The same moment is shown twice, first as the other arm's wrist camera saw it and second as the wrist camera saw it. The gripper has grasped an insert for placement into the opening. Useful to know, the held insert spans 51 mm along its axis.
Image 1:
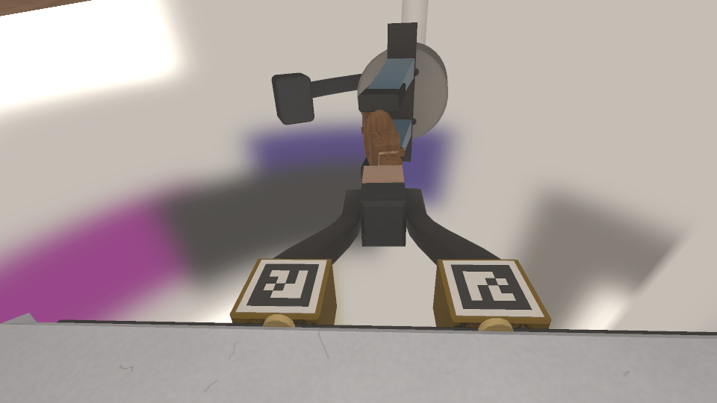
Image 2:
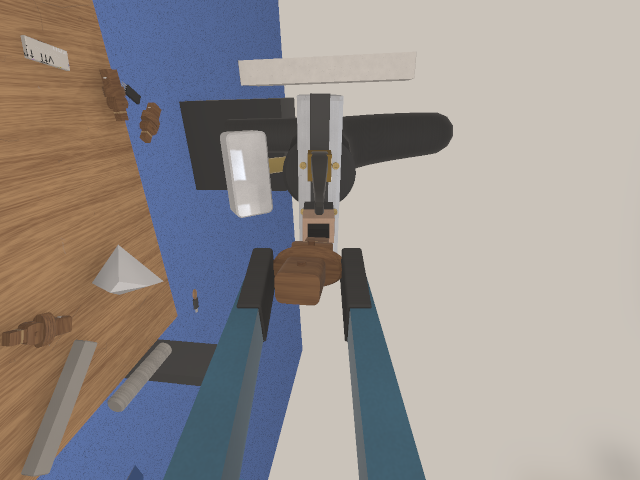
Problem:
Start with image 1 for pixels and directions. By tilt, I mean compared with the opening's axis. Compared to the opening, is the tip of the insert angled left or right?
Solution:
Right.
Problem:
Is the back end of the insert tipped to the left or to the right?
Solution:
left
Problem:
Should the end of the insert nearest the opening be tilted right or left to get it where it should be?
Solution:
left
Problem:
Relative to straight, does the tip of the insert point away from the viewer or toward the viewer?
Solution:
away
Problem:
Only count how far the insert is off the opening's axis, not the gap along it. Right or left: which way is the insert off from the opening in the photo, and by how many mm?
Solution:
Right, 3.7 mm
